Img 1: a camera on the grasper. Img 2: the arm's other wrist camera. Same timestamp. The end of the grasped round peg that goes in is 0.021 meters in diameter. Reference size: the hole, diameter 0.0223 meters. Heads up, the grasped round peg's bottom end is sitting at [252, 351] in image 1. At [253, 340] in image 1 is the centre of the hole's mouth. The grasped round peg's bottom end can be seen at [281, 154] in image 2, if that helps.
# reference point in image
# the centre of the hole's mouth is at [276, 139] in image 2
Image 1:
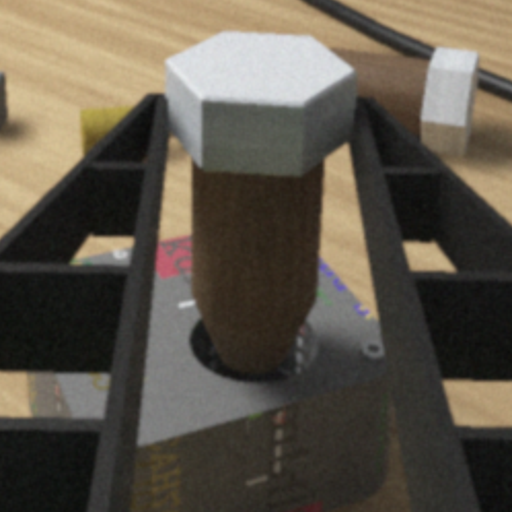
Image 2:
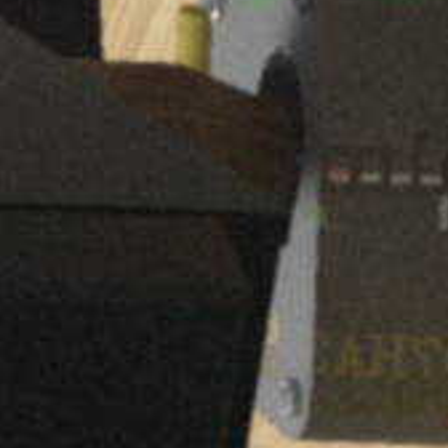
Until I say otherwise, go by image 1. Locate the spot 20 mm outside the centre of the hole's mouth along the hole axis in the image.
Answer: [256, 241]

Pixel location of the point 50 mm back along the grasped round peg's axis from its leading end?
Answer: [260, 83]

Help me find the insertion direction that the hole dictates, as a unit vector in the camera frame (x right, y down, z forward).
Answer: [-0.01, 0.92, 0.39]

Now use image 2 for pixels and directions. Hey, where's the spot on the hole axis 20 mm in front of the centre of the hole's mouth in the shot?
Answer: [112, 133]

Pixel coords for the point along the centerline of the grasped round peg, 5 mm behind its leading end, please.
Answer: [239, 152]

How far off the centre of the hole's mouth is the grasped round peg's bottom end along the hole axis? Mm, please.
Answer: 0.2 mm

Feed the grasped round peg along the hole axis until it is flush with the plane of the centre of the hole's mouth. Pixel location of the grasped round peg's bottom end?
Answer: [282, 154]

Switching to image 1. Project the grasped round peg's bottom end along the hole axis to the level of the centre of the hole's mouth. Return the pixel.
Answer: [252, 352]

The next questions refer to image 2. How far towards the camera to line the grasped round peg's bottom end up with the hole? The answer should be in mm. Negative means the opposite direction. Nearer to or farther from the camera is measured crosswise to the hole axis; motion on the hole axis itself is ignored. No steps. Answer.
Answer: -2.8

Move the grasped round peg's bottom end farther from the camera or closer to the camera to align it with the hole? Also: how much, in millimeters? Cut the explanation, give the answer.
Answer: Farther, 2.8 mm

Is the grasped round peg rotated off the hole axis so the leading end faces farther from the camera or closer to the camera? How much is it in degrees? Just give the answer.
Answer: 0°

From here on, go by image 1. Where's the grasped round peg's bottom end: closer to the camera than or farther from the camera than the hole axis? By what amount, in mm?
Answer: Closer, 3.2 mm
